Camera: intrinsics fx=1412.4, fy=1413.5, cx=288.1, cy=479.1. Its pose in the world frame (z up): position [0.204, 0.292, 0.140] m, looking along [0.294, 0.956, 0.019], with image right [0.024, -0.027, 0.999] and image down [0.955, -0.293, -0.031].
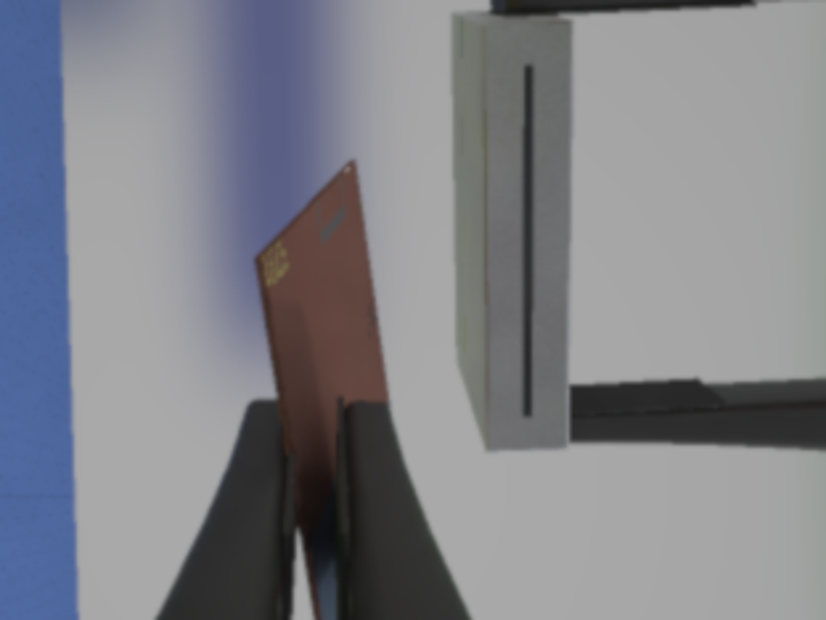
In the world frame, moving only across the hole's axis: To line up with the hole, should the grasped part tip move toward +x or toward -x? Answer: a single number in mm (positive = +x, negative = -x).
-12.6

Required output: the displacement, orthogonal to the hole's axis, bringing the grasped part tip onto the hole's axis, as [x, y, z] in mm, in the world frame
[-12.6, -1.9, 23.2]

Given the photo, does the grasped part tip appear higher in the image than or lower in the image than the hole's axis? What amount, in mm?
13.2 mm lower

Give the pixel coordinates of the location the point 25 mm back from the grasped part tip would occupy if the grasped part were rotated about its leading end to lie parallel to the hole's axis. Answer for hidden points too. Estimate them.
x=383, y=377

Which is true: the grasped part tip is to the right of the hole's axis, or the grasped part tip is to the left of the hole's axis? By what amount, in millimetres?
23.0 mm left

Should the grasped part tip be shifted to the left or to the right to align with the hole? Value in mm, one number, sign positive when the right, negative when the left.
23.0

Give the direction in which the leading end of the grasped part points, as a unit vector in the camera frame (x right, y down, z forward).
[0.15, -0.32, 0.94]

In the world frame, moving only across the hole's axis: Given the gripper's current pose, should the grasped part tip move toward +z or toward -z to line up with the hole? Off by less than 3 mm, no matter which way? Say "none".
+z

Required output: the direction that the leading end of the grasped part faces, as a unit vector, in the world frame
[-0.03, 0.98, 0.17]

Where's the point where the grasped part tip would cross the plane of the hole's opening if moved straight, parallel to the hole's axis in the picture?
x=377, y=331

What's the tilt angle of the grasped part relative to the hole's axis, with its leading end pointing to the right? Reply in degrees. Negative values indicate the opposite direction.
7

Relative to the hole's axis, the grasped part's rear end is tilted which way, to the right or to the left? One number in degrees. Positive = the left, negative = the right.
7

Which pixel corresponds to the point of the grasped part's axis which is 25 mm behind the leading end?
x=361, y=372

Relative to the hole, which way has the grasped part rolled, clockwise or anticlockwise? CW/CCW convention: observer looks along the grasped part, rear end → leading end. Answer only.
Anticlockwise

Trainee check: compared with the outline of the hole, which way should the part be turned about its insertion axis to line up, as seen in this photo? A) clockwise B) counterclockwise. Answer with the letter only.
A

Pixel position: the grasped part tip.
x=377, y=333

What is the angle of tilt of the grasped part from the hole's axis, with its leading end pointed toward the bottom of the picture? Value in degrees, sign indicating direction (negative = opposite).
1

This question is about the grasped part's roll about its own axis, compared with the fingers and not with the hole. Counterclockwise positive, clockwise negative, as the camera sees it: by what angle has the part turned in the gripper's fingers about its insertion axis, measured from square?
10°

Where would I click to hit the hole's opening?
x=528, y=248

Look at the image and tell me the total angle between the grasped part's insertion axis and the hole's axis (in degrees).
7
